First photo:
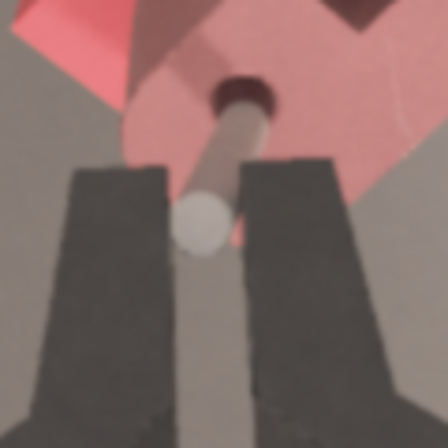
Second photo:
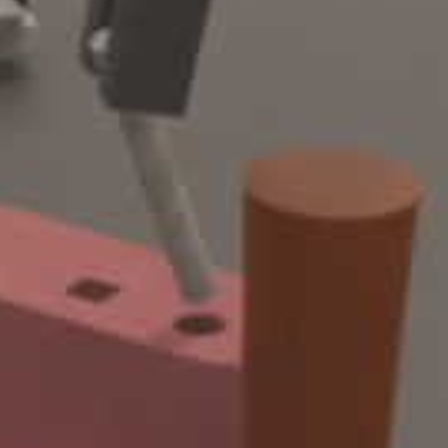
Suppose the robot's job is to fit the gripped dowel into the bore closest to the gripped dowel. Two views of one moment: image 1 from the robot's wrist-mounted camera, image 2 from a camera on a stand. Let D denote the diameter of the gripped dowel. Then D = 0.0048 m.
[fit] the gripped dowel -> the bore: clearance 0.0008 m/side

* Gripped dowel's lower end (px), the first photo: (243, 126)
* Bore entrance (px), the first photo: (243, 105)
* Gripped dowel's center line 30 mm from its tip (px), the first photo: (212, 197)
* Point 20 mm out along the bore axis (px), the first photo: (245, 222)
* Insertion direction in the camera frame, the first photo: [-0.05, -0.48, 0.88]
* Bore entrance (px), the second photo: (199, 322)
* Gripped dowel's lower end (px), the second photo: (200, 295)
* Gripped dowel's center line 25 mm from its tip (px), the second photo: (142, 133)
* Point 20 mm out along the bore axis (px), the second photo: (206, 178)
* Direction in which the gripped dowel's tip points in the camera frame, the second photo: [0.28, 0.82, 0.51]
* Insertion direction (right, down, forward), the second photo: [-0.05, 0.92, 0.38]
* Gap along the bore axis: 3.9 mm
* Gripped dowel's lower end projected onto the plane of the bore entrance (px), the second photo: (199, 322)
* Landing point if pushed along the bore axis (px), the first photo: (243, 105)
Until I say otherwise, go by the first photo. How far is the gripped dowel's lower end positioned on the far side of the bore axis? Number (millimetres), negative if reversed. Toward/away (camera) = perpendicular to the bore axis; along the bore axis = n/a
0.0
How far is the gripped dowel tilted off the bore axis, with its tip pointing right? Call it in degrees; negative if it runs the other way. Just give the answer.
5
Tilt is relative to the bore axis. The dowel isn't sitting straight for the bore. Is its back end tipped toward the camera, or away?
Toward
